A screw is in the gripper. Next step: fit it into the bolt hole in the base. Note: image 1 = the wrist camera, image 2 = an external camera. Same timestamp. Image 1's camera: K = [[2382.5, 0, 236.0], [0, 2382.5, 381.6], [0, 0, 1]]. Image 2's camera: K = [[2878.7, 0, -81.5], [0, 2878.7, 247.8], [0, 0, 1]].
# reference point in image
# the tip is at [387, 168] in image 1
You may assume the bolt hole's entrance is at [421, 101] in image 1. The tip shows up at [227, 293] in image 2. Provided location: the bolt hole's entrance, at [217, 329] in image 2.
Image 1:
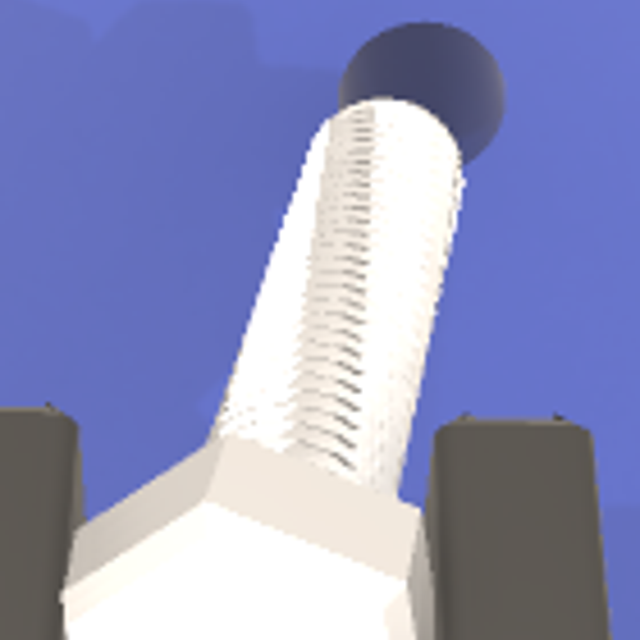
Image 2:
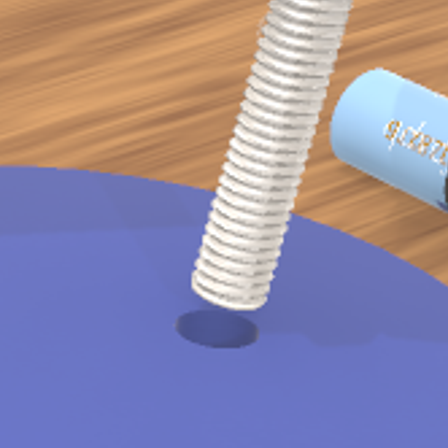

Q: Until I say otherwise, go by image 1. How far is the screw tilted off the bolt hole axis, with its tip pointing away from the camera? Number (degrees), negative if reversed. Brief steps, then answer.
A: Tip at [387, 168]
30 mm back along its center line: [302, 464]
If it were straight, that would be at [414, 482]
The difference has a component of 25.0 px towards the camera
At about 21.48 px/mm, that's 25.0 / 21.48 = 1.2 mm
Its tail end leans asin(1.2 / 30) = 2° that way, so its tip points away from the camera
Answer: 2
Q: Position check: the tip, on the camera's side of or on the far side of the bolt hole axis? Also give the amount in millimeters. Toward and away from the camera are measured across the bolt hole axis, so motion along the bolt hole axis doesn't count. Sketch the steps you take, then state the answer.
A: Image 1: tip at [387, 168], bolt hole at [421, 101]
Image 2: tip at [227, 293], bolt hole at [217, 329]
Let g be the gap along the axis, d the offset away from image 1's camera, and s the offset to the right in image 1
s ≈ -2.1 mm
In image 1 it looks 3.1 mm out along the axis: 0.39 g + 0.92 d + 0.02 s = 3.1
In image 2 it looks 3.7 mm out along the axis: 0.9 g + 0.37 d - 0.23 s = 3.7
Solving: g = 2.6 mm, d = 2.3 mm
Answer: Far side, 2.3 mm
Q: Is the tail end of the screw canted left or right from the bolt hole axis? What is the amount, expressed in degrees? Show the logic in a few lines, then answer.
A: Tip at [387, 168]
30 mm back along its center line: [302, 464]
If it were straight, that would be at [414, 482]
The difference has a component of 108.4 px left
At about 25.24 px/mm, that's 108.4 / 25.24 = 4.3 mm
Its tail end leans asin(4.3 / 30) = 8° that way, so its tip points right
Answer: Left, 8 degrees
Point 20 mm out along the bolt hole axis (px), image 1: [443, 279]
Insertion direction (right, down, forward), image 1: [0.02, -0.49, 0.87]
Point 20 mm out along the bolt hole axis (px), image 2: [239, 146]
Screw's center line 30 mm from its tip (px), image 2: [306, 19]
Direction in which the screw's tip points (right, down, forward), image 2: [-0.21, 0.89, 0.40]
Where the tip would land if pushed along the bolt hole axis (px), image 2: [224, 316]
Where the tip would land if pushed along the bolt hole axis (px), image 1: [385, 147]
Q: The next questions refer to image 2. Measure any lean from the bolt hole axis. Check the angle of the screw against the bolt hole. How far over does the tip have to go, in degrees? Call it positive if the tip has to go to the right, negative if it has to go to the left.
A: +8°
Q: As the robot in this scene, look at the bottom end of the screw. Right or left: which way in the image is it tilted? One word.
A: left
